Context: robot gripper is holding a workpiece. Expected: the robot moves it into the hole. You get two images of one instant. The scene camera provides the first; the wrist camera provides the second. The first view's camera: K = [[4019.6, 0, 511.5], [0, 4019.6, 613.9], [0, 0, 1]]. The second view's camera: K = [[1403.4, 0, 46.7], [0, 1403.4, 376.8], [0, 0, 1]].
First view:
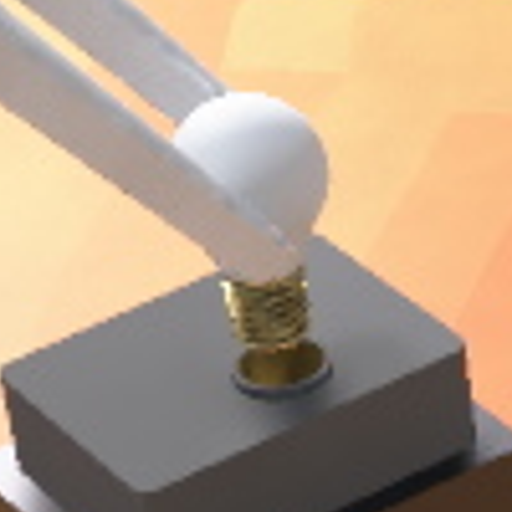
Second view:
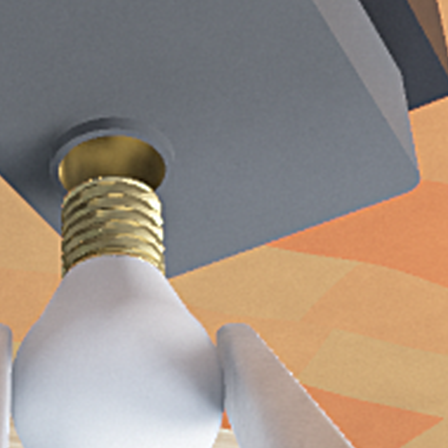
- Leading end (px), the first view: (272, 330)
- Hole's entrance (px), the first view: (281, 361)
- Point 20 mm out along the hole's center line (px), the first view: (266, 262)
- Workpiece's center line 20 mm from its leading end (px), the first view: (256, 230)
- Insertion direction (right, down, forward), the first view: [0.09, 0.79, 0.60]
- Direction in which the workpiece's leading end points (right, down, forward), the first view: [0.10, 0.79, 0.60]
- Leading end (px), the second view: (110, 206)
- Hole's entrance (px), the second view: (112, 171)
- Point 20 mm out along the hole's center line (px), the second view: (116, 286)
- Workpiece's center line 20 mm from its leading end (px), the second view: (114, 324)
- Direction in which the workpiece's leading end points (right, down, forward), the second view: [0.00, -0.84, 0.55]
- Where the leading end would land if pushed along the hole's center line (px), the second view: (109, 169)
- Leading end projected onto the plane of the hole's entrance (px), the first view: (277, 363)
